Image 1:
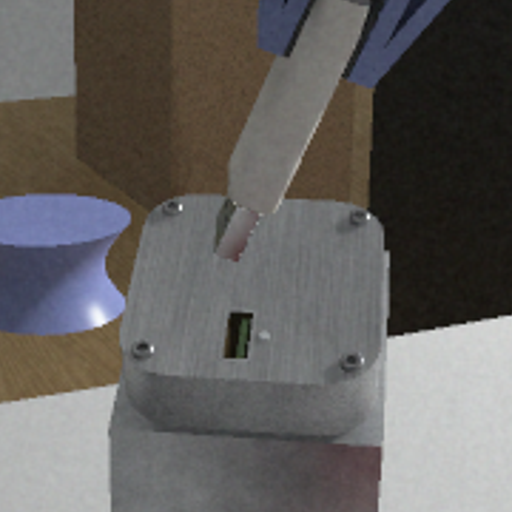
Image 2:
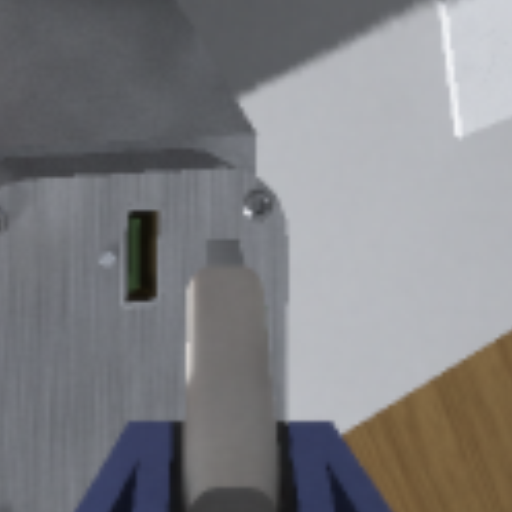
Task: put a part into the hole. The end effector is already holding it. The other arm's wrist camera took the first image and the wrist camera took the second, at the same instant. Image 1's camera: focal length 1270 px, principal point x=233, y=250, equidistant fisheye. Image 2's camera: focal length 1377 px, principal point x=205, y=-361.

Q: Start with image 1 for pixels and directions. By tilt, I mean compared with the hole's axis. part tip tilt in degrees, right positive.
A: -23
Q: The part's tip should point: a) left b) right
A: b
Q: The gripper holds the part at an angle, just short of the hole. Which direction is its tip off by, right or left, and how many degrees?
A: Left, 23 degrees
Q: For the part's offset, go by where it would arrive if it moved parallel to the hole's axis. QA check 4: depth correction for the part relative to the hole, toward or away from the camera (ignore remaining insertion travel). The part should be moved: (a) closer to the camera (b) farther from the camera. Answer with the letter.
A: b
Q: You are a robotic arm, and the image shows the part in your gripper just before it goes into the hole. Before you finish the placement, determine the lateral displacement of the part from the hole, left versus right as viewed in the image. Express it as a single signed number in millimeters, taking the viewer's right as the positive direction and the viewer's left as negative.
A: -1.3 mm
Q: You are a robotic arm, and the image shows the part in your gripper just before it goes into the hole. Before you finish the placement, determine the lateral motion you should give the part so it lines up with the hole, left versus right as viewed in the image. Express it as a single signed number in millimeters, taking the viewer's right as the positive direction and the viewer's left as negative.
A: +1.3 mm
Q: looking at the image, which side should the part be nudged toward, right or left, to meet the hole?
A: right
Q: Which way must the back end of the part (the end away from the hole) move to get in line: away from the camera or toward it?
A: Toward it
